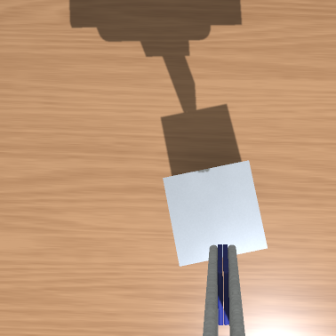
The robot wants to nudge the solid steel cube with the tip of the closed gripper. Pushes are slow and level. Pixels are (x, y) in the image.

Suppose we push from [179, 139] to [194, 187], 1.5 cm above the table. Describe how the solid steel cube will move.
It slides, and turns counterclockwise by about 30° (seen from above).
